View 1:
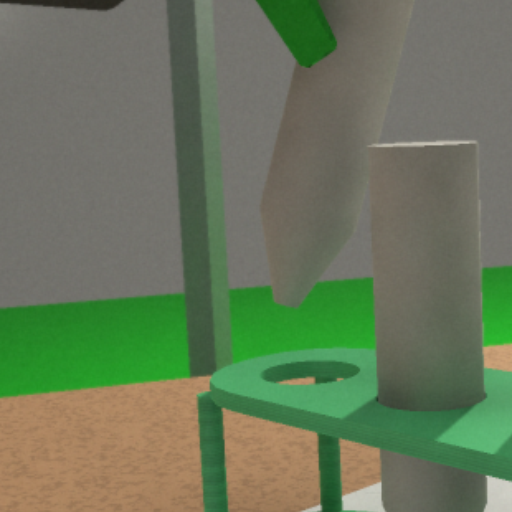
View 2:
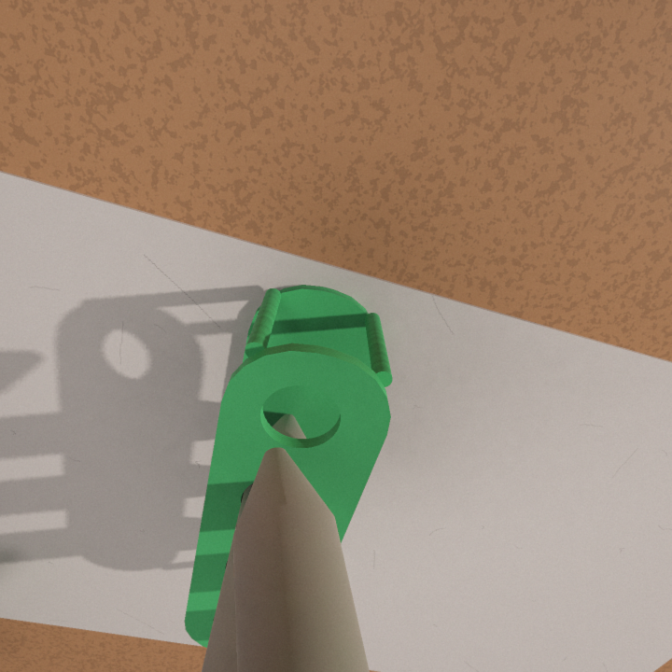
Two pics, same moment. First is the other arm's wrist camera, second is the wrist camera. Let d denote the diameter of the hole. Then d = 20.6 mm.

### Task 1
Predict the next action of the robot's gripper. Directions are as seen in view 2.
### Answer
Swing the gripped test tube's tail end 14.2 degrees left and 10.1 degrees toward the camera, pivoting on its tip. Move the gripped test tube 4.8 mm right and 1.2 mm away from the camera. Then guide it straight in.
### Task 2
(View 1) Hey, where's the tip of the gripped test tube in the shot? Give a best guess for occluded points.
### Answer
(286, 304)
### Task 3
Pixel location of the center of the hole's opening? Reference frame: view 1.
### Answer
(310, 372)
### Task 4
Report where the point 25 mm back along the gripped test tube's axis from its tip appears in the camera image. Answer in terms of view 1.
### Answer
(316, 184)
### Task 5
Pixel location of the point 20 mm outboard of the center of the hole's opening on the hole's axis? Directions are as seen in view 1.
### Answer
(305, 276)
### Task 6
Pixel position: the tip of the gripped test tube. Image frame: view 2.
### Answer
(275, 454)
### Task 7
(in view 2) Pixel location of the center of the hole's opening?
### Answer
(300, 418)
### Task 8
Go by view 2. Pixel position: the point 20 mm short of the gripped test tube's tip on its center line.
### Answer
(286, 543)
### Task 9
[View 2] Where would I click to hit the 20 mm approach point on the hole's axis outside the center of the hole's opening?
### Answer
(294, 478)
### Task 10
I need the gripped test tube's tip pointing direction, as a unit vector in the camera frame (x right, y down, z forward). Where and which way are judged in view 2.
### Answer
[-0.22, -0.64, 0.73]
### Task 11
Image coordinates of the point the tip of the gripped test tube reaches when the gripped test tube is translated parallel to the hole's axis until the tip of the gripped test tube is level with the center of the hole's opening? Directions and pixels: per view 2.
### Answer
(282, 412)
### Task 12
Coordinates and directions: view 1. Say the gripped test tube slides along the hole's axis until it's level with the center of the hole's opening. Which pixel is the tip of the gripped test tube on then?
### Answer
(289, 376)
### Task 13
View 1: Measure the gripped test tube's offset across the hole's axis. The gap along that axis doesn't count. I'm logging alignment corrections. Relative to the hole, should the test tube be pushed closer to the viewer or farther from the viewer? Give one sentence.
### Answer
It should be pushed farther from the viewer.
